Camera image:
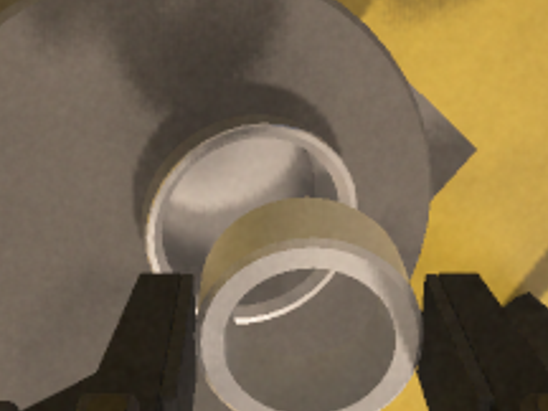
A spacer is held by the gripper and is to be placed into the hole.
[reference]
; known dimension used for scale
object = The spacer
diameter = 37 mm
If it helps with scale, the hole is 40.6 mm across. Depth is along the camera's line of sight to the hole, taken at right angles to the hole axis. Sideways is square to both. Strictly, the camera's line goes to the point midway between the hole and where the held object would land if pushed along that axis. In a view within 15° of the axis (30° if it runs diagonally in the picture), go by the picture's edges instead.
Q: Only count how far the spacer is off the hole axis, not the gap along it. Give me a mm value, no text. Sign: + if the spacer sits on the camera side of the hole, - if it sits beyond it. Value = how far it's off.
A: 1.6
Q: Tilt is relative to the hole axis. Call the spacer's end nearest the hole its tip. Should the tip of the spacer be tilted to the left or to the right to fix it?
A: The tip should be tilted to the left.
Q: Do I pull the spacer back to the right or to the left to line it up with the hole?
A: left
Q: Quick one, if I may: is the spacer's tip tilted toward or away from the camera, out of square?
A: Away
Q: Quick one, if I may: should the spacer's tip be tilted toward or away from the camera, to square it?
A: Toward
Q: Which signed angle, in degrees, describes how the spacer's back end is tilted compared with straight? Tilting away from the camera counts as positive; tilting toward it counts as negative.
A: -9.0°
